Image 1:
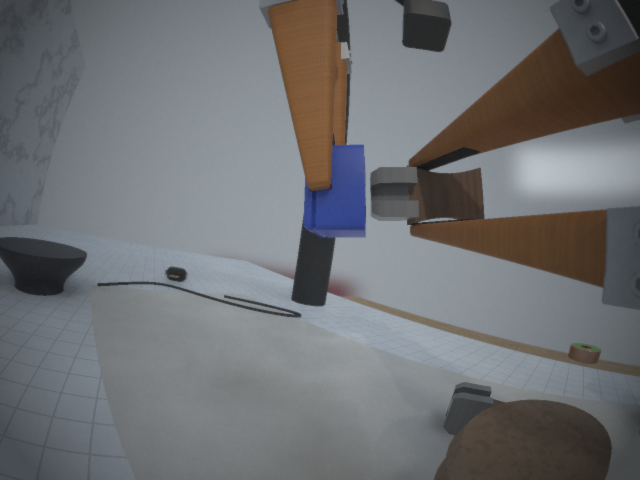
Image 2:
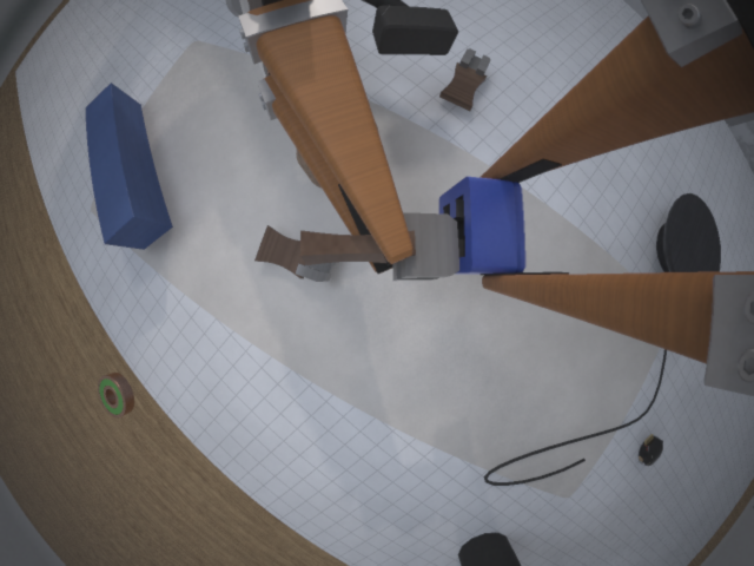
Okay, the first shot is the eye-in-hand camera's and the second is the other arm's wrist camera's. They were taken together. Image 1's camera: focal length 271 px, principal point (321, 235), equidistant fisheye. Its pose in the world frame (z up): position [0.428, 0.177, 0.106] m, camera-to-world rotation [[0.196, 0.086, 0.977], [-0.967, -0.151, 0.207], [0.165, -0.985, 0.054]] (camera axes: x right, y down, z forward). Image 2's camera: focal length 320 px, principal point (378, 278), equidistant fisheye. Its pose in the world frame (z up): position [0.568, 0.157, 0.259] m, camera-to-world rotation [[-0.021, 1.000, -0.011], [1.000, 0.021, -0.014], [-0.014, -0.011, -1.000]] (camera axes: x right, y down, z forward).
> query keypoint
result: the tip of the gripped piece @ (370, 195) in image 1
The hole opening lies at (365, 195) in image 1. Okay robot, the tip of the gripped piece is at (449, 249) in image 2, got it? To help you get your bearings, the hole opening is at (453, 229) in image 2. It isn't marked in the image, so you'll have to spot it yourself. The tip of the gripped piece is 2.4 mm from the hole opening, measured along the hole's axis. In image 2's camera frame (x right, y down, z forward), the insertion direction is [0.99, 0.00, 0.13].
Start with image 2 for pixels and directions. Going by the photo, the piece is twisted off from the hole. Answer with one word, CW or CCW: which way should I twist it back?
CW
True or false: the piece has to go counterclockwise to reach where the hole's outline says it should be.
False.
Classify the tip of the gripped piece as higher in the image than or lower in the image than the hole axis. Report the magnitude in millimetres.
8 mm lower
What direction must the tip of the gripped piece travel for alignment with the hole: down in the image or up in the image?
Up
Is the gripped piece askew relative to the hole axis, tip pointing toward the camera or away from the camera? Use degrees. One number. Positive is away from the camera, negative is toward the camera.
1
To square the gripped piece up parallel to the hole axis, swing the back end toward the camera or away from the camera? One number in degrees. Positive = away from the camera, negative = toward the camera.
1
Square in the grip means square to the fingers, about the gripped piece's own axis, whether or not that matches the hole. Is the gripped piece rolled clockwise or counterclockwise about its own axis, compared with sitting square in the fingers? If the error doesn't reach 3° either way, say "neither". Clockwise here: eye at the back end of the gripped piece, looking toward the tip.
neither
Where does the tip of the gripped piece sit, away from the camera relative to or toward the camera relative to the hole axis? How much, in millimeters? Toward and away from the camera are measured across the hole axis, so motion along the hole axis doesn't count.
3 mm toward
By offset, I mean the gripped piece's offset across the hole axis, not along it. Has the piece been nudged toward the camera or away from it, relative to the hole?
Toward it
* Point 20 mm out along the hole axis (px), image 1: (409, 195)
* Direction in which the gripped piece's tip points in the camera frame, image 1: [-0.99, 0.01, 0.16]
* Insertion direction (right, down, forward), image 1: [-0.98, -0.01, 0.17]
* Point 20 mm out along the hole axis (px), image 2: (405, 227)
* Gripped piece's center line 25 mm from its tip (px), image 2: (387, 249)
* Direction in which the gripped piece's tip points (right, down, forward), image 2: [0.99, -0.01, 0.15]
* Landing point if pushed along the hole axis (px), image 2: (455, 249)
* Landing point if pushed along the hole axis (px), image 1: (365, 195)
